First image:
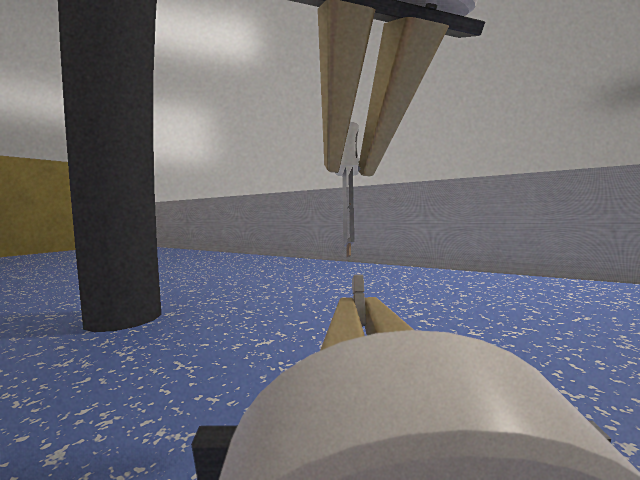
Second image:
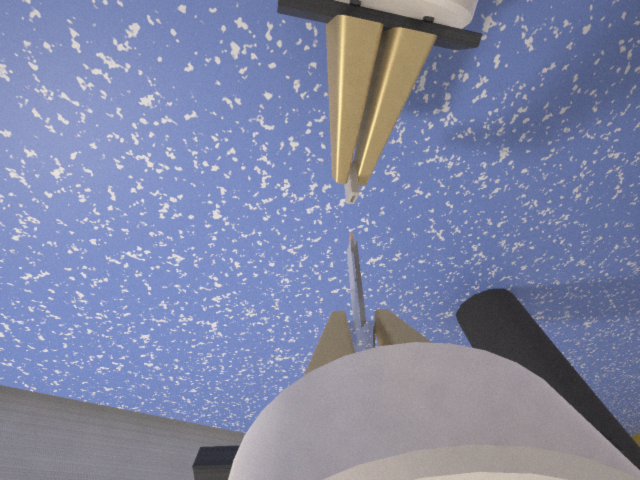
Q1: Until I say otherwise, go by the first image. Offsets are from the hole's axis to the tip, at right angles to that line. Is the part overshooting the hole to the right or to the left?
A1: left
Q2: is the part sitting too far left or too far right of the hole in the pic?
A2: too far left
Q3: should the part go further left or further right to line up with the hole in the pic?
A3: further right
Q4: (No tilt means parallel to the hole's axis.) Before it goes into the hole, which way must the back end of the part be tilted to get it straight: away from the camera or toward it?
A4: The back end must be tilted 3° away from the camera.
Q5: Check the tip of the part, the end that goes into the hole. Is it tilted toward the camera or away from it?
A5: Away from it
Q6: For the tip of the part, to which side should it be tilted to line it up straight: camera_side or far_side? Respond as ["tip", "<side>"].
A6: ["tip", "camera_side"]
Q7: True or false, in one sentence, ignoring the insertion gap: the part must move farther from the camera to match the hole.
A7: False, it must not move farther from the camera.
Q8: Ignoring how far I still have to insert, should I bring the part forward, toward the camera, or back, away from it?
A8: I should bring it forward.
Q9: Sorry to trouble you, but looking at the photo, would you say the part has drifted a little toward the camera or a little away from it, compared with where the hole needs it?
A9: away
